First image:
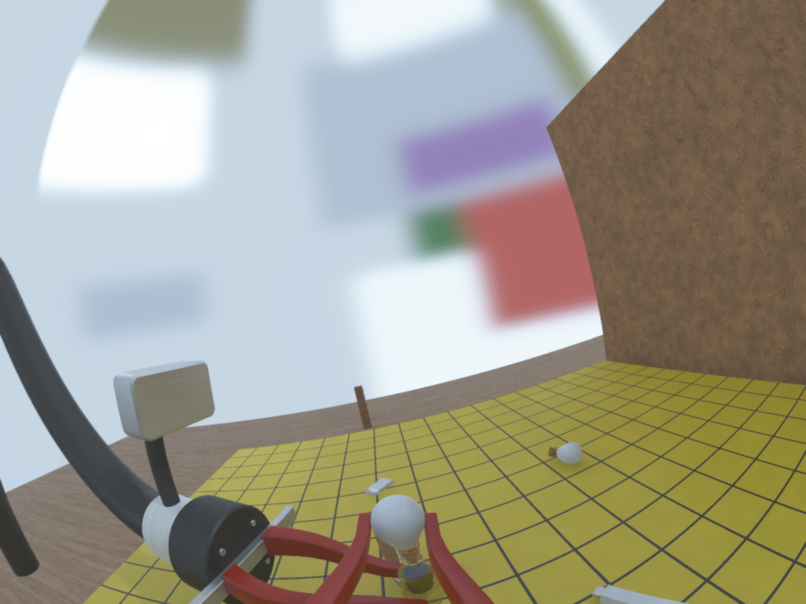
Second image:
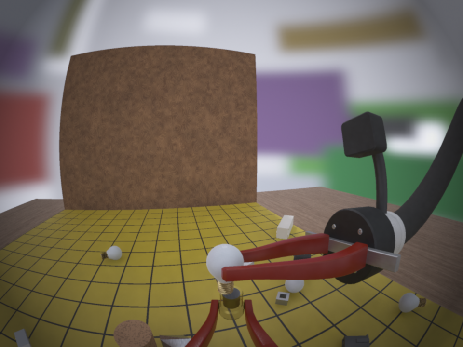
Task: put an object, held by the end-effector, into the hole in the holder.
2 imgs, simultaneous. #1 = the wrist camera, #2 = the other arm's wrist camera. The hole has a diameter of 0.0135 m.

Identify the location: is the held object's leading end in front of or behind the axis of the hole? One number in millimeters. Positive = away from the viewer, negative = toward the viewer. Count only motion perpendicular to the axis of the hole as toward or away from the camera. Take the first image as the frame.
4.3

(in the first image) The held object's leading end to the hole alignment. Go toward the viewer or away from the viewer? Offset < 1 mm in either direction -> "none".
Toward
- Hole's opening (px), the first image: [415, 570]
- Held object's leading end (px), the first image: [411, 558]
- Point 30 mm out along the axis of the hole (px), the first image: [399, 528]
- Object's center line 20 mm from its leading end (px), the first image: [401, 530]
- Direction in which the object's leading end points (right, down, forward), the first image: [0.25, 0.97, -0.05]
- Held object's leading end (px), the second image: [225, 289]
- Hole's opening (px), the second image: [231, 293]
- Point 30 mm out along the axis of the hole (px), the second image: [231, 263]
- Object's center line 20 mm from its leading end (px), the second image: [225, 269]
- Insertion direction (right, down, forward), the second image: [0.00, 0.99, 0.16]
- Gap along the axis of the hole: 5.0 mm
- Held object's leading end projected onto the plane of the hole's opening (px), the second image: [225, 294]
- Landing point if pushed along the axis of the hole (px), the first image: [414, 565]
